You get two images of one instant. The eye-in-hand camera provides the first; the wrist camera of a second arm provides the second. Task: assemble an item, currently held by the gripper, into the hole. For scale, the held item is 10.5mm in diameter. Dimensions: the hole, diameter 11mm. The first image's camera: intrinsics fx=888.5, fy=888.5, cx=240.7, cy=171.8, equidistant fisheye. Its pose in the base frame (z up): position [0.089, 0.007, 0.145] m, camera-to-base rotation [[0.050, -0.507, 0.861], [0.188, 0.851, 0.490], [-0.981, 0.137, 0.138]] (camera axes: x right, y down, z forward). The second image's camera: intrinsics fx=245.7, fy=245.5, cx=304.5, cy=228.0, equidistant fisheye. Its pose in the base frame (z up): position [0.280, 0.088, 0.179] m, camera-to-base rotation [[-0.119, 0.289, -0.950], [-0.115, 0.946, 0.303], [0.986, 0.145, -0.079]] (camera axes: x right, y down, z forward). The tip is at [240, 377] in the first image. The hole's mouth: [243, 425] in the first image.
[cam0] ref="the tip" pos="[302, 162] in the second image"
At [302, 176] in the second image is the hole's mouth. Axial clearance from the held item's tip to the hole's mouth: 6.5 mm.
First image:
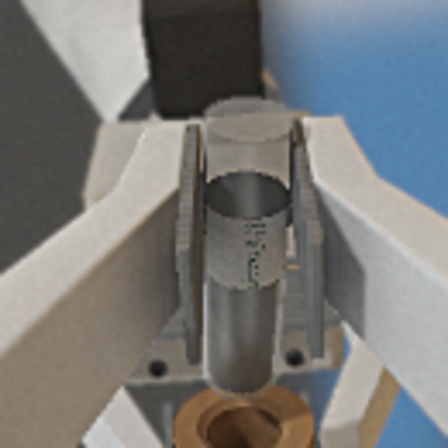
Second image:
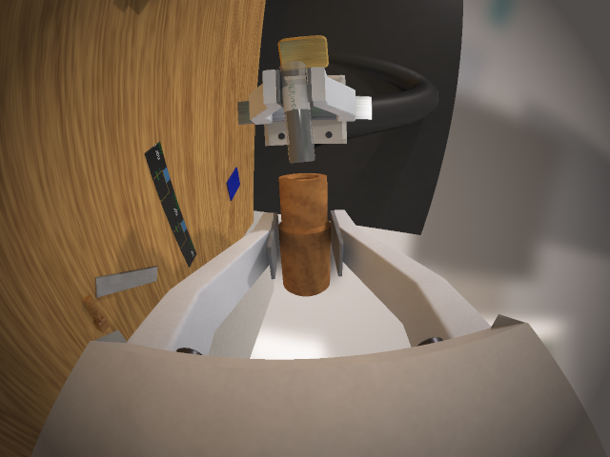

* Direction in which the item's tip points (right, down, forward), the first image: [-0.03, 0.85, 0.53]
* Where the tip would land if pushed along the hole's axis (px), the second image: [302, 177]
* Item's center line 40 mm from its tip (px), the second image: [292, 69]
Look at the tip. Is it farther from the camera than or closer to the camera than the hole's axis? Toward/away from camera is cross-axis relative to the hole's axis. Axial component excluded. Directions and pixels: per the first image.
Farther
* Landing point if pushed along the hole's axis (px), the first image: [242, 411]
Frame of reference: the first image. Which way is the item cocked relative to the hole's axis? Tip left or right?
Left
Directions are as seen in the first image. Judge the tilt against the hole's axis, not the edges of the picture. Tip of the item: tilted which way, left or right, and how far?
4° to the left
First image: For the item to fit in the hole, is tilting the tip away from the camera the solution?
No
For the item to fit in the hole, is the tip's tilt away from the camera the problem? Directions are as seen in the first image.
Yes
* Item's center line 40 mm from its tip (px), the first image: [249, 131]
